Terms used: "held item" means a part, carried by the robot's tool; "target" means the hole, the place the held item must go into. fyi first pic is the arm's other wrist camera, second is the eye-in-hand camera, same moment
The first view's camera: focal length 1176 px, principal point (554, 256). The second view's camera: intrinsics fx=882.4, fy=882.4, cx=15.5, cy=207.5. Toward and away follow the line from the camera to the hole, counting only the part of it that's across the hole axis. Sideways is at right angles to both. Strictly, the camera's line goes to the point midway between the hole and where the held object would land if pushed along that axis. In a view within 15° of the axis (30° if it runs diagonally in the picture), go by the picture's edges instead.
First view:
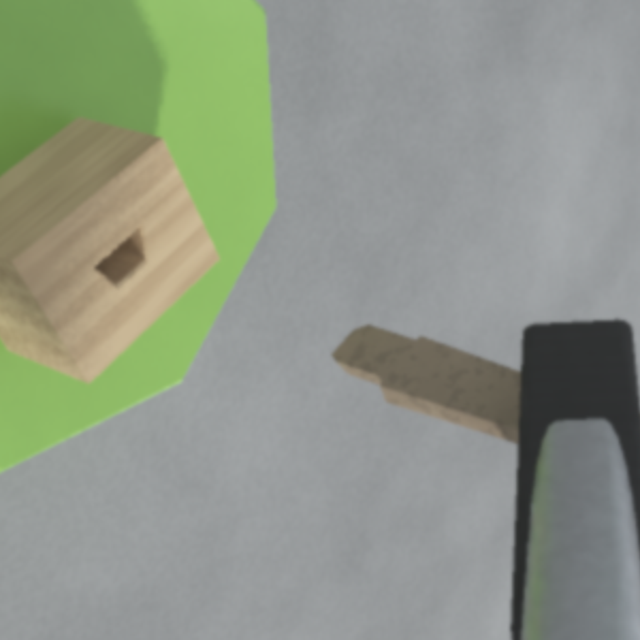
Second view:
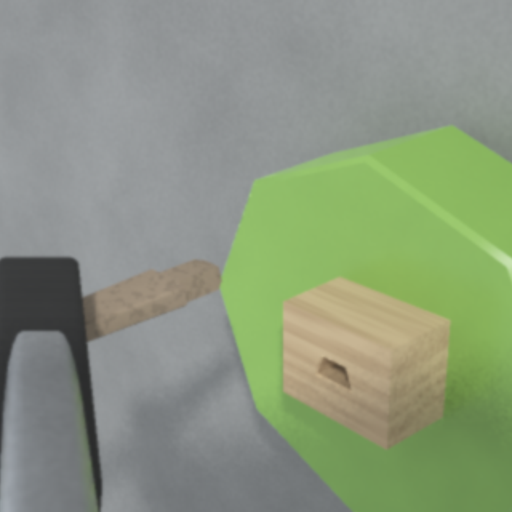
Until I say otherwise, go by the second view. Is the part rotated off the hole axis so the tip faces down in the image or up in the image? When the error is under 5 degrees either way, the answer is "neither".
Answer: neither

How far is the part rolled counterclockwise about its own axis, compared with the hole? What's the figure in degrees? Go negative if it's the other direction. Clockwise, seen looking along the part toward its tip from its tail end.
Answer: -0.5

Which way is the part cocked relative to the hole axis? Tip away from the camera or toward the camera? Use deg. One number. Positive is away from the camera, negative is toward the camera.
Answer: 0.0

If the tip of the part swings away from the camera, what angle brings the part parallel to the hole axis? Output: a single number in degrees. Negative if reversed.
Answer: 0.0

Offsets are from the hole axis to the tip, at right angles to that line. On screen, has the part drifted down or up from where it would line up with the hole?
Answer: Up
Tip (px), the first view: (344, 348)
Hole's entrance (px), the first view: (126, 260)
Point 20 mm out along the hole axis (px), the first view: (307, 319)
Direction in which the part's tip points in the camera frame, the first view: [-0.86, -0.22, 0.47]
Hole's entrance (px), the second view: (333, 372)
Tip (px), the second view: (212, 269)
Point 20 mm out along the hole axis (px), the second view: (212, 433)
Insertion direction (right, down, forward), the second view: [0.85, -0.27, 0.44]
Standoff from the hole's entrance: 11 mm
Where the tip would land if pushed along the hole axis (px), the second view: (280, 243)
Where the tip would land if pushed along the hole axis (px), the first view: (253, 317)
